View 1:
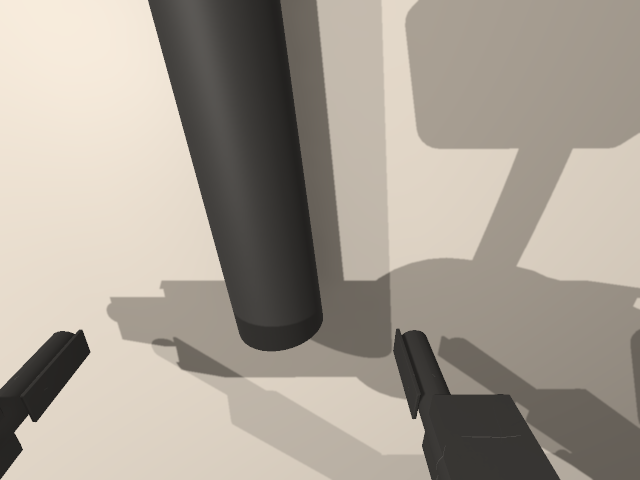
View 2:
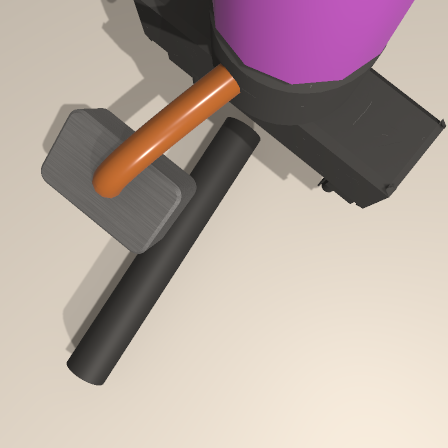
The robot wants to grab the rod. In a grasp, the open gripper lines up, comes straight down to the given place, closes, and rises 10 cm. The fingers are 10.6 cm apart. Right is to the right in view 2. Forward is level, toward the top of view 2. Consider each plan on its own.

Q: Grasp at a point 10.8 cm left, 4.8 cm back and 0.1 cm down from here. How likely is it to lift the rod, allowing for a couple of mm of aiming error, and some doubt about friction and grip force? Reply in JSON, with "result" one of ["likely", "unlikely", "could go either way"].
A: {"result": "unlikely"}

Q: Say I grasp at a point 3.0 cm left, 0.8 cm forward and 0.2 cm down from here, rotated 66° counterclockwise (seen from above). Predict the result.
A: It slips out as the fingers close.

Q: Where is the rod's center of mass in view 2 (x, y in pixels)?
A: (166, 247)

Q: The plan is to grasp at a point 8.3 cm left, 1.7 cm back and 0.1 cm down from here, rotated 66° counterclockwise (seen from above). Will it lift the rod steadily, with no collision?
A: No.

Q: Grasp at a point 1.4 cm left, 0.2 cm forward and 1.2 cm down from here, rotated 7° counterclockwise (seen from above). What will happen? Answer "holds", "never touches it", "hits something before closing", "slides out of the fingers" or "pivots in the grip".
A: holds

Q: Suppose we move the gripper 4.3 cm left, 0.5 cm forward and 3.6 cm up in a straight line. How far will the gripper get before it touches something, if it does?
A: All the way

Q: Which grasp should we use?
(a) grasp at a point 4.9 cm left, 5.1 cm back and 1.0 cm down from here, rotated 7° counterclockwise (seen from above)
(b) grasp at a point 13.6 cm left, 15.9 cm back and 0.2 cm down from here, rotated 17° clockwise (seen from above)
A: (a)

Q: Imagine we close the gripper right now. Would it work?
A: No

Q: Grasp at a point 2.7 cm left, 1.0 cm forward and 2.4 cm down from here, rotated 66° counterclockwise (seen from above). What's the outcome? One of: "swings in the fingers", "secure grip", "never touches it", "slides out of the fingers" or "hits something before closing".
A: hits something before closing

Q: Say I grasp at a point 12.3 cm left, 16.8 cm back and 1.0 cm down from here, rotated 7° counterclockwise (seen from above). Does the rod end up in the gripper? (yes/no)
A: yes
